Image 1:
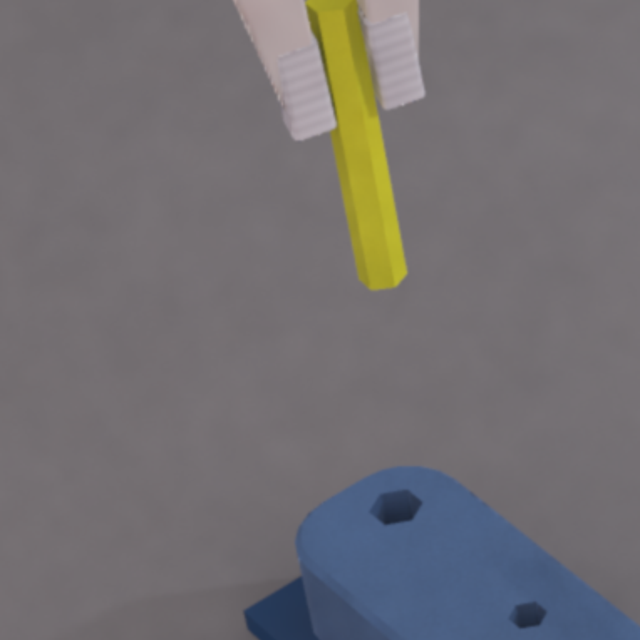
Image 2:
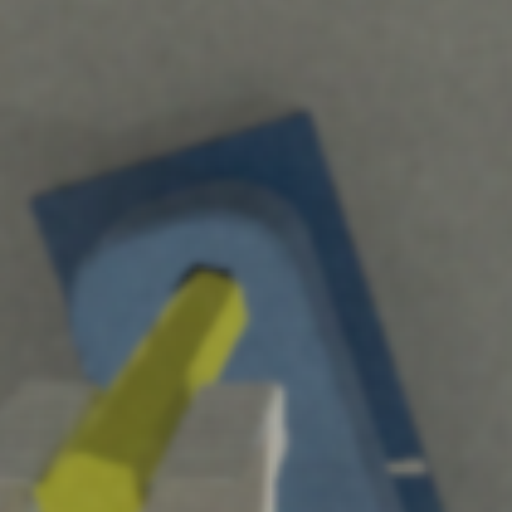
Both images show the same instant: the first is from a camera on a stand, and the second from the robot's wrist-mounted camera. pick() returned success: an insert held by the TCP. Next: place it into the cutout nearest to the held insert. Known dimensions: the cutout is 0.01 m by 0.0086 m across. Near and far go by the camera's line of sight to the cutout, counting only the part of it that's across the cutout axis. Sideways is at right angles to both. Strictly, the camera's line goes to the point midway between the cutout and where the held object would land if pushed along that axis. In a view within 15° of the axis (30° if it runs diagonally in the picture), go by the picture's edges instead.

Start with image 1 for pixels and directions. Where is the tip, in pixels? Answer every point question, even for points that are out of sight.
[383, 276]
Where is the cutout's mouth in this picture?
[396, 507]
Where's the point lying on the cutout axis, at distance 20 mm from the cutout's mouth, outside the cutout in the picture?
[381, 424]
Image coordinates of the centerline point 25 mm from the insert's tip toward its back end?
[361, 160]
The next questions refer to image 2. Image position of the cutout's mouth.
[206, 295]
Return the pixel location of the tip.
[210, 307]
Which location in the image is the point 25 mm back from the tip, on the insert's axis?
[169, 374]
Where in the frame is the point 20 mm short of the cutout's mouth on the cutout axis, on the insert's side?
[181, 340]
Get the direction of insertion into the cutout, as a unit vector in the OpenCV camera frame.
[-0.05, -0.14, 0.99]
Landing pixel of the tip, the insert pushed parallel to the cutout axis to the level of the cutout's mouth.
[258, 216]
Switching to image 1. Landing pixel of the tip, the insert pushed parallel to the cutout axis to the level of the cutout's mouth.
[414, 457]
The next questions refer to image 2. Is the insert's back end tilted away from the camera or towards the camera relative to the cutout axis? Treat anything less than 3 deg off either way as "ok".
ok
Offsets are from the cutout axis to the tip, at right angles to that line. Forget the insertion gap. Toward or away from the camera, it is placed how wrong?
Too much toward the camera
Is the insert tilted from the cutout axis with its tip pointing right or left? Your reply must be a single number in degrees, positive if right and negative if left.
1
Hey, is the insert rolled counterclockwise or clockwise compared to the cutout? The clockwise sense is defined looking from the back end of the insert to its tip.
Clockwise
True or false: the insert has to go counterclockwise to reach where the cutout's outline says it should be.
True.
